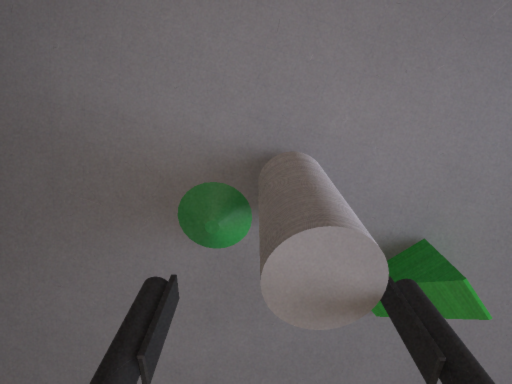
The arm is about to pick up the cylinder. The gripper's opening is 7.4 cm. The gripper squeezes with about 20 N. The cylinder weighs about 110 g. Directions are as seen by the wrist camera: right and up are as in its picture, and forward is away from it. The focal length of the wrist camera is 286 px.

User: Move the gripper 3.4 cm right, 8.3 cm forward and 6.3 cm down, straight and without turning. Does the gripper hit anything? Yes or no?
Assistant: No

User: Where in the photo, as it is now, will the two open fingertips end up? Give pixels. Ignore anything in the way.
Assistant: [265, 339] and [378, 340]

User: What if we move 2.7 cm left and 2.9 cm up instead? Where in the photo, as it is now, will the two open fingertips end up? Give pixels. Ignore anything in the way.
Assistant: [103, 206] and [307, 208]

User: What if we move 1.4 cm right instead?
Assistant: [217, 286] and [420, 287]

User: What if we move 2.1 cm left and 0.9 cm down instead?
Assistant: [120, 310] and [323, 312]

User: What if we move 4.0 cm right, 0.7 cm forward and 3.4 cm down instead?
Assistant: [287, 369] and [477, 370]
